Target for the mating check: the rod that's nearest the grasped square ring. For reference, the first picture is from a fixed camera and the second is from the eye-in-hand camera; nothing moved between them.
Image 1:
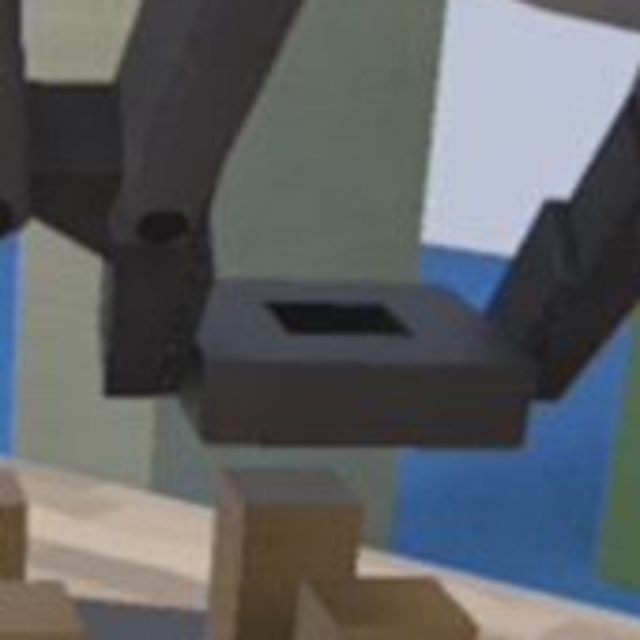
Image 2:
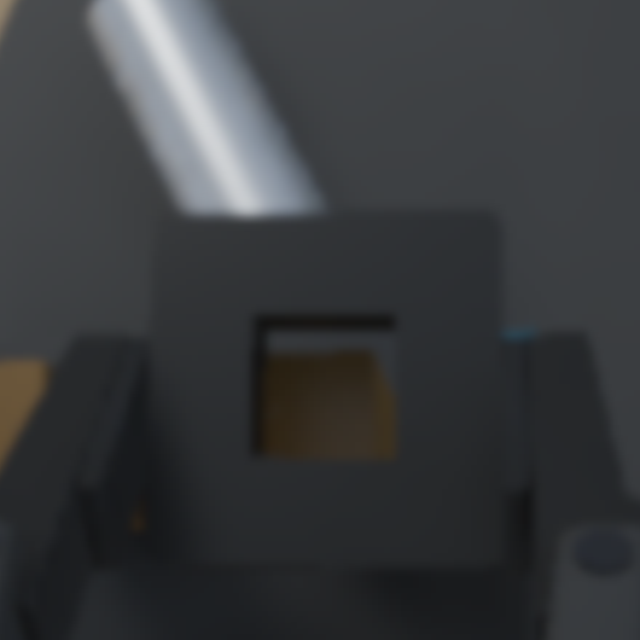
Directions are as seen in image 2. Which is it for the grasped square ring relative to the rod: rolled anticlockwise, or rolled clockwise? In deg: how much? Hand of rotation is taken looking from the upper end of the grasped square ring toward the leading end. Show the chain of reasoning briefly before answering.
Across its leading end, its midline runs from [167, 397] to [504, 397]
Matched to the rod, that would run from [167, 404] to [503, 390]
So it's rolled about 2° clockwise
Answer: 2° clockwise
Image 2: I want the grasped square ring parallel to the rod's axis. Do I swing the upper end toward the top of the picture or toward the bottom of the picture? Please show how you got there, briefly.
Leading end at [333, 398]
10 mm back along its center line: [321, 383]
If it were straight, that would be at [320, 379]
The difference has a component of 4.2 px toward the bottom of the picture
At about 11.04 px/mm, that's 4.2 / 11.04 = 0.4 mm
Its upper end leans asin(0.4 / 10) = 2° that way, so its leading end points toward the top of the picture
Answer: up
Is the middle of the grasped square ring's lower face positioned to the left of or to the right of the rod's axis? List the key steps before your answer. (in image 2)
Leading end at [333, 398], rod at [312, 412]
Gap along the axis ≈ 9.3 mm
Pushed straight on, it lands at [344, 414]
Its miss has a component of 31.8 px to the right
Scale that way ≈ 9.81 px/mm
Offset = 31.8 / 9.81 = 3.2 mm
Answer: right
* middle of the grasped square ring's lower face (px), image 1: [327, 399]
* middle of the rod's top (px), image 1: [289, 484]
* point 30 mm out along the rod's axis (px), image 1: [314, 197]
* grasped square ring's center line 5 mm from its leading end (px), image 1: [333, 352]
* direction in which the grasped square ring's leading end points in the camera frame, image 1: [-0.04, 0.91, 0.40]
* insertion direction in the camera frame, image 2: [0.02, 0.32, 0.95]
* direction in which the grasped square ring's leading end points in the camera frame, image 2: [0.01, 0.28, 0.96]
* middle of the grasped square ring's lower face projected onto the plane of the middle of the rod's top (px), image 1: [319, 484]
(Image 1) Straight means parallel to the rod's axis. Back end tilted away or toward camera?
toward
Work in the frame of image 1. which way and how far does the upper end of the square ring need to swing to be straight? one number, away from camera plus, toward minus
+2°
